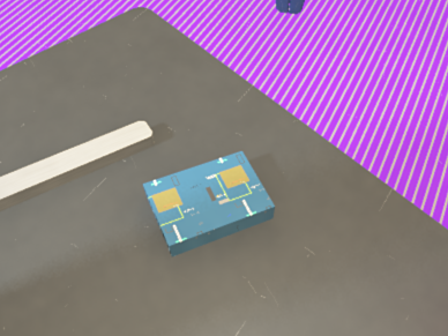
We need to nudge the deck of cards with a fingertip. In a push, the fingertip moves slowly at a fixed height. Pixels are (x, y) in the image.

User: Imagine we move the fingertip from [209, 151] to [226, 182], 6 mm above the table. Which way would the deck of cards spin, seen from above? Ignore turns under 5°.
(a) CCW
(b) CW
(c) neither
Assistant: b
